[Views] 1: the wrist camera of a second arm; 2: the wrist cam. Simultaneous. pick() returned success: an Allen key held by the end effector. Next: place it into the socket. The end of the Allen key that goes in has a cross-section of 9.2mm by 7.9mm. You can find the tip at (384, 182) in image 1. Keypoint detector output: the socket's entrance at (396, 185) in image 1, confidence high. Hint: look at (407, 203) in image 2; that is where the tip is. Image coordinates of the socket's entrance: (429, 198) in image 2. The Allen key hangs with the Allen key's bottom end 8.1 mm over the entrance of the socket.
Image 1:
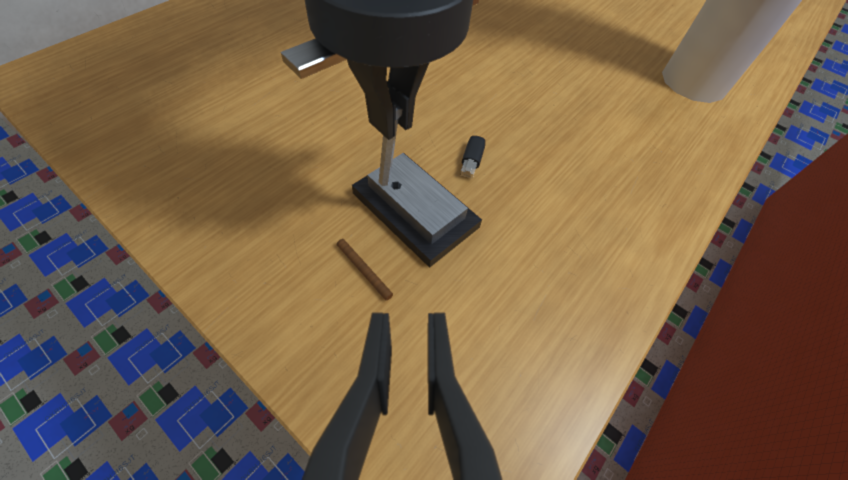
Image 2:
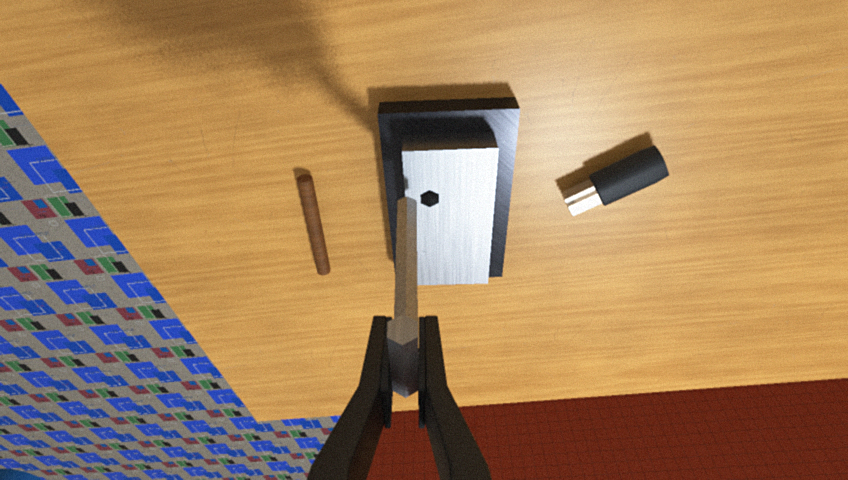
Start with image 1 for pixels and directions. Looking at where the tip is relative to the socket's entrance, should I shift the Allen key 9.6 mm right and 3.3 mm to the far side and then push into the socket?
No. Tilt the Allen key's back end 5° left and 5° to the far side, pivoting on its tip. Twist it 2° counterclockwise, as seen from its back end. Then make that move, and guide it straight in.
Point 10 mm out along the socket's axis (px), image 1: (396, 177)
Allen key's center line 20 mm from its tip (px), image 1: (385, 166)
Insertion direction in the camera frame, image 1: [-0.06, 0.53, 0.84]
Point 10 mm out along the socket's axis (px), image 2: (430, 212)
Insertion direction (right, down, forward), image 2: [0.00, -0.64, 0.77]
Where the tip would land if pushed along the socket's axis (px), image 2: (407, 192)
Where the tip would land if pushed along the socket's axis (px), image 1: (384, 188)
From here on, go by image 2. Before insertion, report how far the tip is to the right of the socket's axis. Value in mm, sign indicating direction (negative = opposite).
-9.6
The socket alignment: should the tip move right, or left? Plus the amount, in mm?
9.6 mm right
